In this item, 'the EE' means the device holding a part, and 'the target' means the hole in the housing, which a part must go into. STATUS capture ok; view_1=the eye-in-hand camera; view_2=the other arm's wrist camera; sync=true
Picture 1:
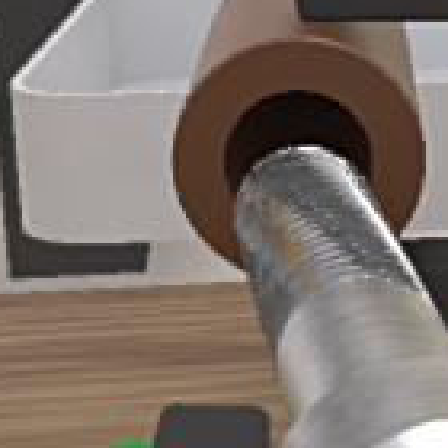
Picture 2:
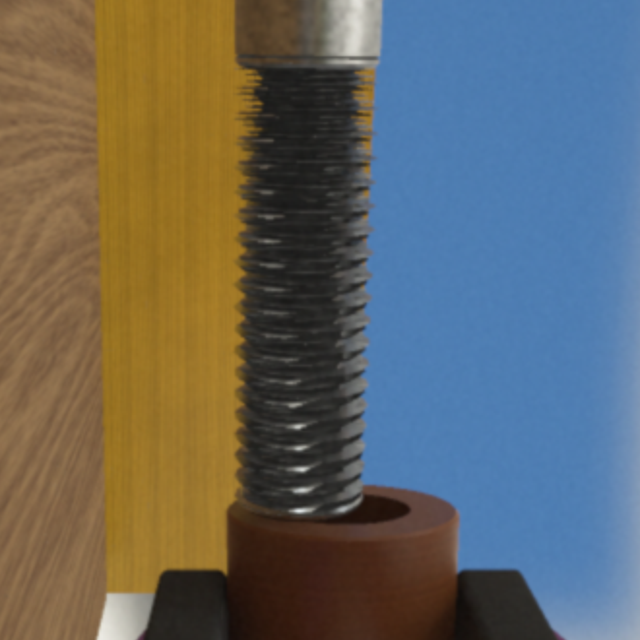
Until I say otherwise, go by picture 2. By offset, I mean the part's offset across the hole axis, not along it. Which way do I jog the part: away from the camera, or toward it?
away
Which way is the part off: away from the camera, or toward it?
toward
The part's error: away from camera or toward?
Toward the camera.
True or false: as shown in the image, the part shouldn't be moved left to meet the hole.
True
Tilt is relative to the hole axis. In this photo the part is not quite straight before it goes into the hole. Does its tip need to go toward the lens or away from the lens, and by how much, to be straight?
Toward the lens, 7°
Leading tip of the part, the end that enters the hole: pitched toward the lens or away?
Away
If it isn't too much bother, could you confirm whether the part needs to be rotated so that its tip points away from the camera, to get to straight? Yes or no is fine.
No
